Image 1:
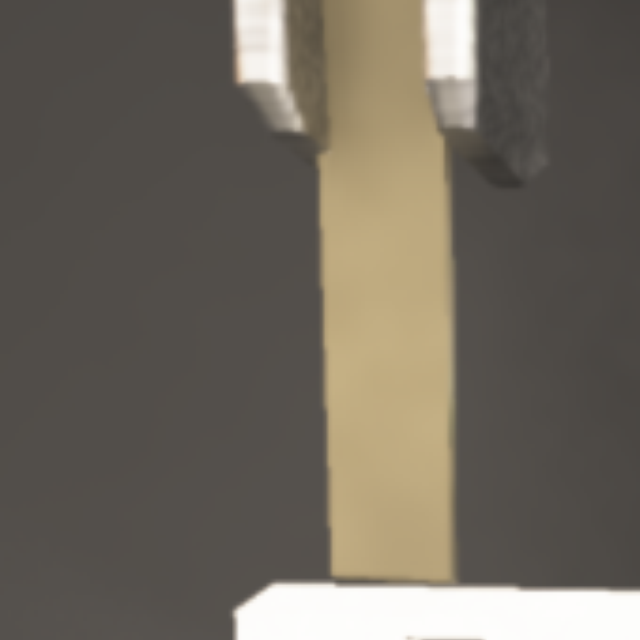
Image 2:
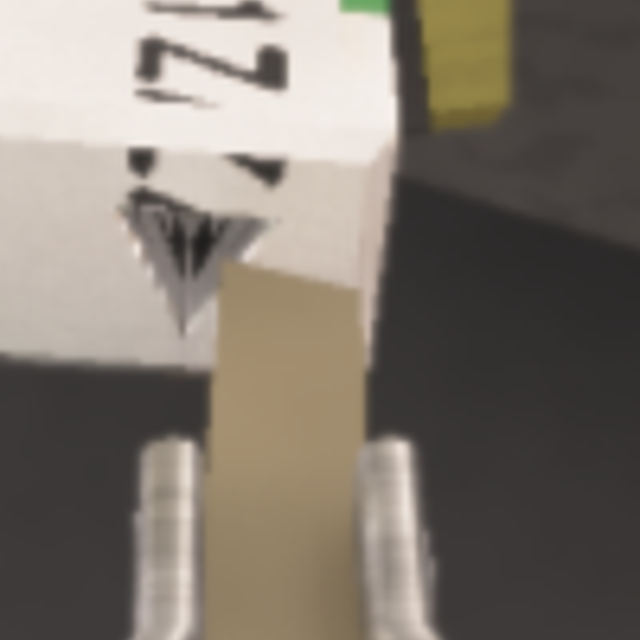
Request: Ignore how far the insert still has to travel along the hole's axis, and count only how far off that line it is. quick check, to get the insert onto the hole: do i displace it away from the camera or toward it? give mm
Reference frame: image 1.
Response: toward the camera, 5.3 mm
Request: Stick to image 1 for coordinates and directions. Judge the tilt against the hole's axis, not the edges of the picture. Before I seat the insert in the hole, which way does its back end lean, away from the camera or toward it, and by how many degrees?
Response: Toward the camera, by 2 degrees.
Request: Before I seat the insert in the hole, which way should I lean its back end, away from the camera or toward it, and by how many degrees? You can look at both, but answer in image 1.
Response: Away from the camera, by 2 degrees.
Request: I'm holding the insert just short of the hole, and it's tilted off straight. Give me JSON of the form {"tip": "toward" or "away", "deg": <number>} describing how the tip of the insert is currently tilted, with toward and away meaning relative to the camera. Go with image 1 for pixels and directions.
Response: {"tip": "away", "deg": 2}
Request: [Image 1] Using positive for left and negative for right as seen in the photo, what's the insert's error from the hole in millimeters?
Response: +4.5 mm
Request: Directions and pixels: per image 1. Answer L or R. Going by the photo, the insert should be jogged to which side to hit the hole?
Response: R
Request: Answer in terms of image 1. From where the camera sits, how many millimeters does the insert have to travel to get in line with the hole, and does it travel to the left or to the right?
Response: 4.5 mm, to the right
